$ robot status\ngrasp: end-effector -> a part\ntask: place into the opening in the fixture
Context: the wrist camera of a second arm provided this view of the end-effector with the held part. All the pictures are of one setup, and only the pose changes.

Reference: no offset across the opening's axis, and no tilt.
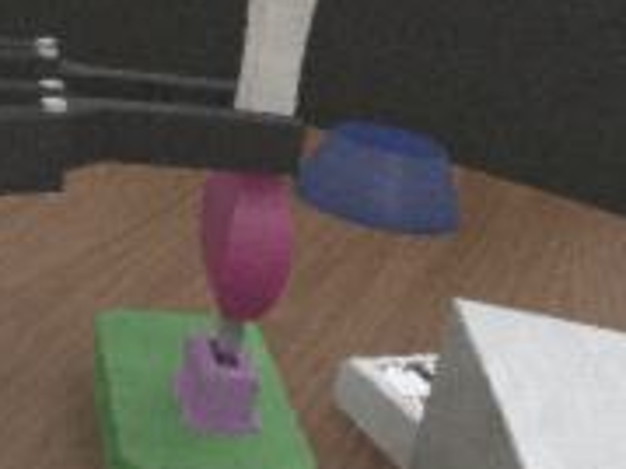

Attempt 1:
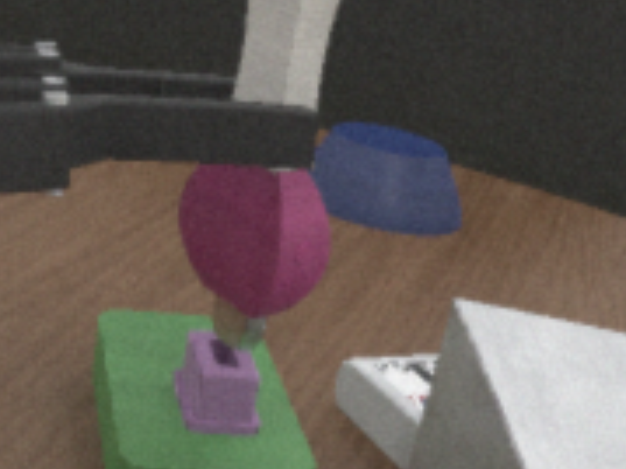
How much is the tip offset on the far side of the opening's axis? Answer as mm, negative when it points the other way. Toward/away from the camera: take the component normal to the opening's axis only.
-5.8

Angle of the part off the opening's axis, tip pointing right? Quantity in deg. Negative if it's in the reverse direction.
-1
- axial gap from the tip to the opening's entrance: 5.8 mm

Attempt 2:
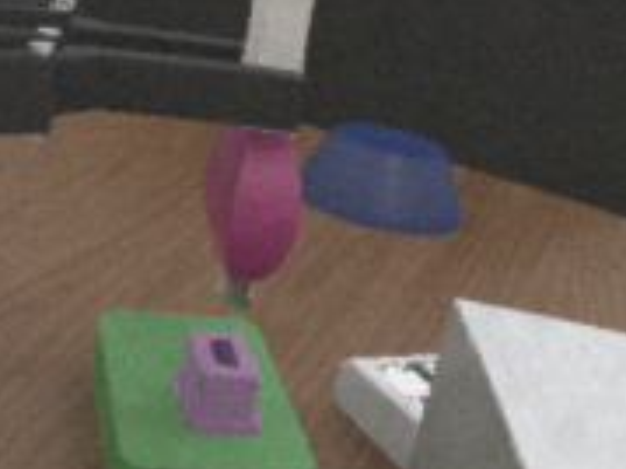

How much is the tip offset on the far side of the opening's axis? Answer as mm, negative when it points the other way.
0.1

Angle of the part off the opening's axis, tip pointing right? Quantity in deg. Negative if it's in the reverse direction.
0
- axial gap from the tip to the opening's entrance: 11.7 mm

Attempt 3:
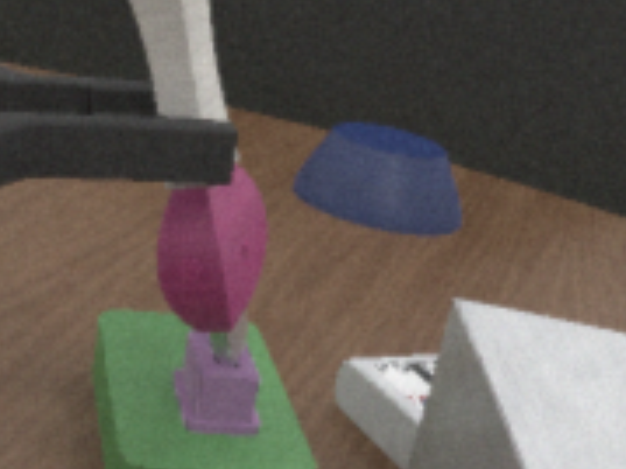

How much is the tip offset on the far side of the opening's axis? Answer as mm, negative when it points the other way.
-3.6

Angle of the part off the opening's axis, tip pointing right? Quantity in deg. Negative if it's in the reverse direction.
16
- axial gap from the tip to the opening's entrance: 1.1 mm

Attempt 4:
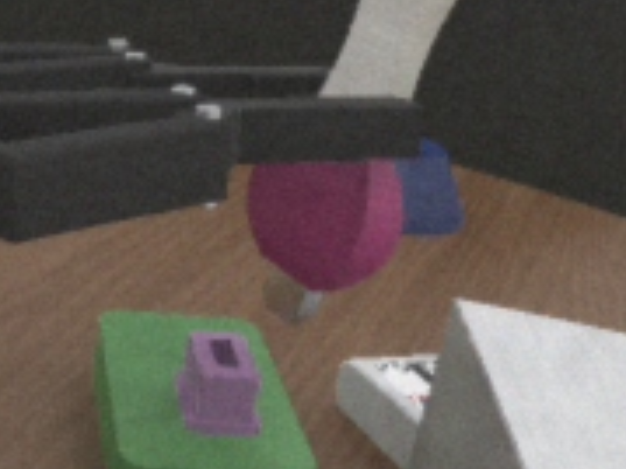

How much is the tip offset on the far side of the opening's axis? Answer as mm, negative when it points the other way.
3.8

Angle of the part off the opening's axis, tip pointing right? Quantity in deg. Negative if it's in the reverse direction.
-10
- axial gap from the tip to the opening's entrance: 11.3 mm

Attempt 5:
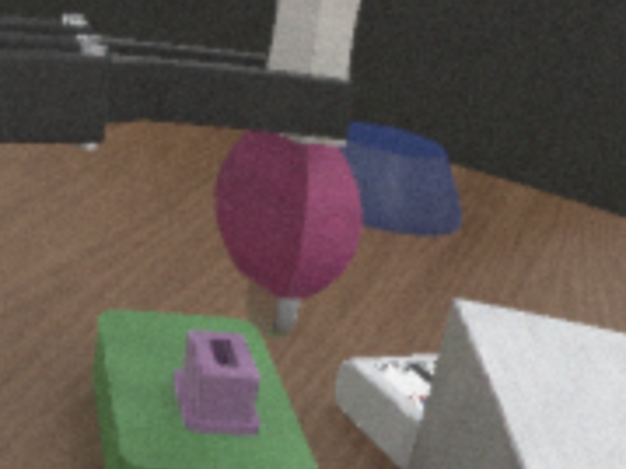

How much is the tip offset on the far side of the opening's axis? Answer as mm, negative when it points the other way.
-10.3

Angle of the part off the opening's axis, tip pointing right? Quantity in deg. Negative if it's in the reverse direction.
1
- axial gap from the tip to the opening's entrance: 12.5 mm

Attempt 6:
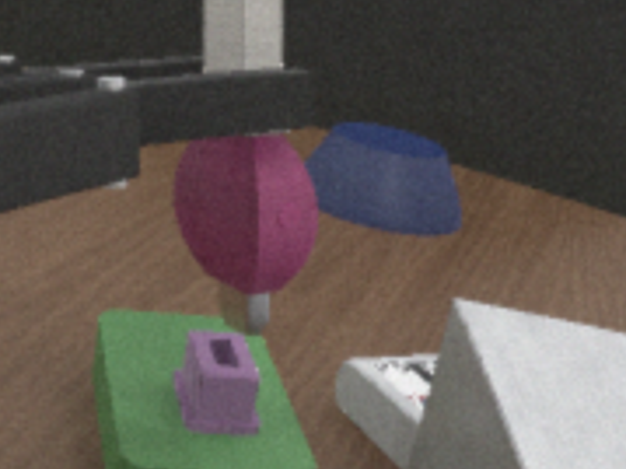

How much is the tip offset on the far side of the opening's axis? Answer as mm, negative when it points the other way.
-10.9

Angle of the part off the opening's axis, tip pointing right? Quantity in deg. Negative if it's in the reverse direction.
9
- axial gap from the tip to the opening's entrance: 11.7 mm
